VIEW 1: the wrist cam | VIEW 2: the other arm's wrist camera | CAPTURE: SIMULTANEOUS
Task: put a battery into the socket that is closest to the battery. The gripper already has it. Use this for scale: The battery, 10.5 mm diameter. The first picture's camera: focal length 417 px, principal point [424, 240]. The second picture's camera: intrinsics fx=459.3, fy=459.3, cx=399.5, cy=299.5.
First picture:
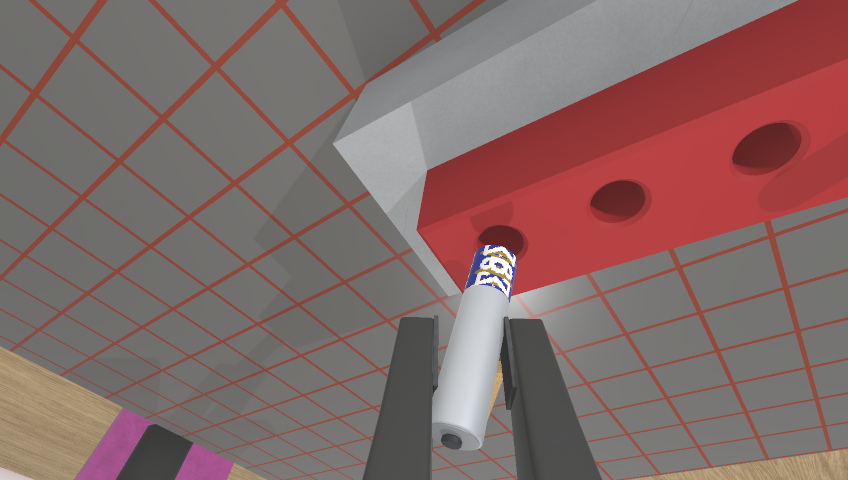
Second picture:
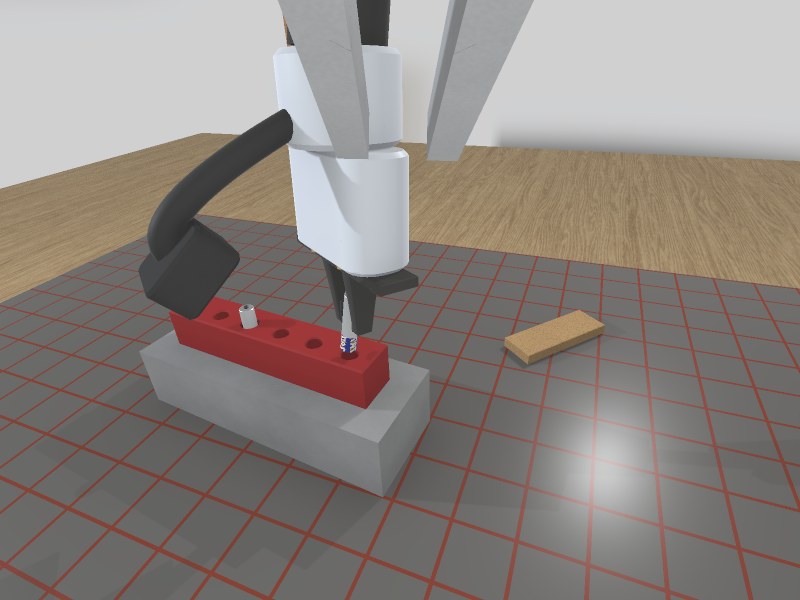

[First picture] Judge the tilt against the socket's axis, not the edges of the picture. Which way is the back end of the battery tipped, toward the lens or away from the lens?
Away from the lens

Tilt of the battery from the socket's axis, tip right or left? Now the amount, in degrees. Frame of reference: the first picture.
12° right

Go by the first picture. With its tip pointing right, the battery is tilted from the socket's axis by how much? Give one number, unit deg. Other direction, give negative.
12

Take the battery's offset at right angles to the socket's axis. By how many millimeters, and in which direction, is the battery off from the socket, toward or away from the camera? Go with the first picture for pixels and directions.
1 mm toward the camera

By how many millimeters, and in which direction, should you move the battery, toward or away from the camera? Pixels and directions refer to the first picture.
1 mm away from the camera
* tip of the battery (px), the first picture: [495, 259]
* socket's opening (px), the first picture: [500, 246]
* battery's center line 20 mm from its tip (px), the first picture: [479, 325]
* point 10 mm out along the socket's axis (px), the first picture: [502, 273]
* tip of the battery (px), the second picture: [348, 347]
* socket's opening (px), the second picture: [349, 353]
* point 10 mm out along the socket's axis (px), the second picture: [348, 341]
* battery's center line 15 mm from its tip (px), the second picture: [350, 330]
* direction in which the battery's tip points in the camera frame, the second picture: [-0.13, 0.78, 0.61]
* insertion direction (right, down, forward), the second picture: [0.04, 0.86, 0.51]
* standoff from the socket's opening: 0.006 m
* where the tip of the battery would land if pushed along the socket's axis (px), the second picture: [349, 355]
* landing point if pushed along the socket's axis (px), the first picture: [494, 242]

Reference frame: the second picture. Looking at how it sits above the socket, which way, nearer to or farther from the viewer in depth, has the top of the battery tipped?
Toward the viewer

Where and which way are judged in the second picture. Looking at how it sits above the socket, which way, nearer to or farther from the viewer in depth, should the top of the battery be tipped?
Away from the viewer

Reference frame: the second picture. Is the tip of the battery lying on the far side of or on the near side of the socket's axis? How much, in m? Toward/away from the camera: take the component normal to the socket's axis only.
0.002 m to the near side
